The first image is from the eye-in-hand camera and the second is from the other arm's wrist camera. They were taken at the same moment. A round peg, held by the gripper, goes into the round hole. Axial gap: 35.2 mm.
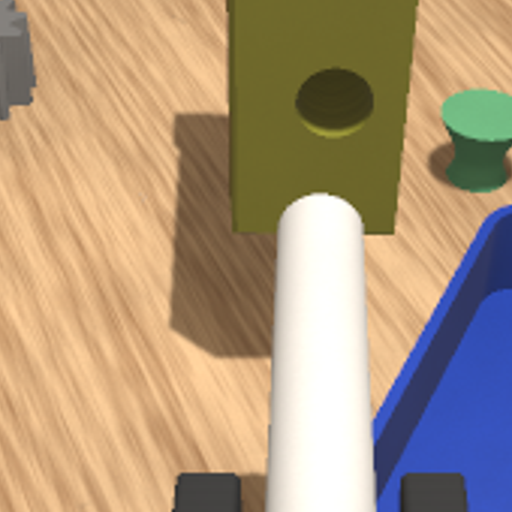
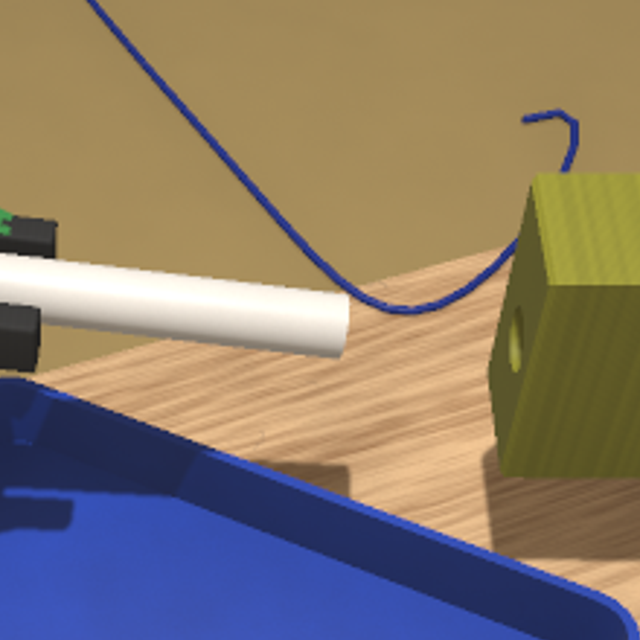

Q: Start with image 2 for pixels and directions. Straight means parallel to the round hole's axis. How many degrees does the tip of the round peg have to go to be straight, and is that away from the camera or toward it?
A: 3°, toward the camera
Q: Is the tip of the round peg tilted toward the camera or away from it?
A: away
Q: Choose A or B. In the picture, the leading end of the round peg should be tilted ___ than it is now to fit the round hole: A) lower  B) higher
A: B
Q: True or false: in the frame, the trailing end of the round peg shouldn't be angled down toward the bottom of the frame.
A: False
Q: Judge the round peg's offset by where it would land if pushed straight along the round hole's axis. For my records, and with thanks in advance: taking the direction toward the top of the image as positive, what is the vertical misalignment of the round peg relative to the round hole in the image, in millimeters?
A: +2 mm
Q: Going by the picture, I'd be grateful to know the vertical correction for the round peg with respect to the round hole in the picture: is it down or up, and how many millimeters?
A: Down, 2 mm
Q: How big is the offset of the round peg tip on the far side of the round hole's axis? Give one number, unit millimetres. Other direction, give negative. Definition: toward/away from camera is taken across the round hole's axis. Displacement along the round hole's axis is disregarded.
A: 3
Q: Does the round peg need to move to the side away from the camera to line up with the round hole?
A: No
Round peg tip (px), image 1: (320, 232)
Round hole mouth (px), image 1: (334, 103)
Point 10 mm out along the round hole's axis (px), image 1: (337, 136)
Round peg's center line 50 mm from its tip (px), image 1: (320, 437)
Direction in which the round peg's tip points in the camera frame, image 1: [0.00, -0.68, 0.74]
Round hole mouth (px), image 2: (516, 339)
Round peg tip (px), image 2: (343, 327)
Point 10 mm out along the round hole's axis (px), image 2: (467, 339)
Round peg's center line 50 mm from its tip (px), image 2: (105, 298)
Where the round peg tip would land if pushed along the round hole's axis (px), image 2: (514, 327)
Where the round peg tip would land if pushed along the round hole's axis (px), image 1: (312, 105)
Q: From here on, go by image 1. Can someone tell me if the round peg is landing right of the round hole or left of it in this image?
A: It's landing left of it.
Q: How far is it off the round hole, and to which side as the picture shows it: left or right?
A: 4 mm to the left
